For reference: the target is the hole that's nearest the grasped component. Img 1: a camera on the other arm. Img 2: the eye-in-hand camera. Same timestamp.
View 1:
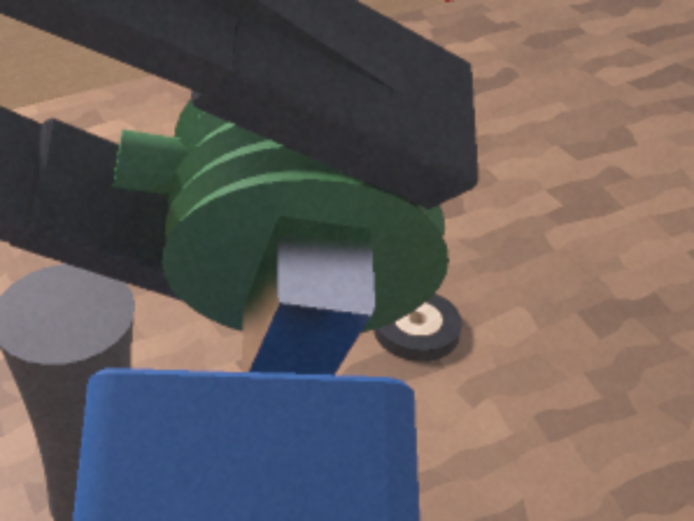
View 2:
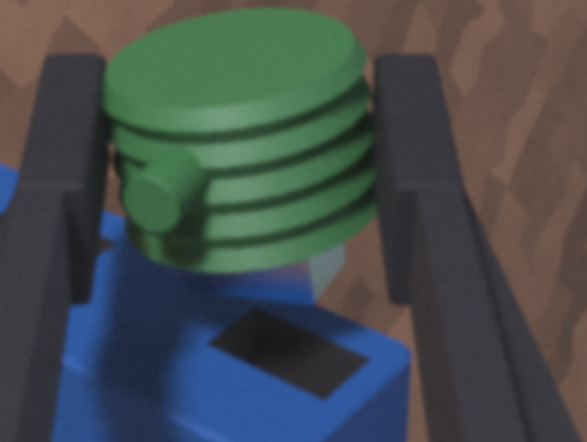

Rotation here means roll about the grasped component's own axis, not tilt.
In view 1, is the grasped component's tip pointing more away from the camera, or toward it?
toward

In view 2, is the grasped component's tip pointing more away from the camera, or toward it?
away

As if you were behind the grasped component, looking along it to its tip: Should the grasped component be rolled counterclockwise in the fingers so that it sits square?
yes
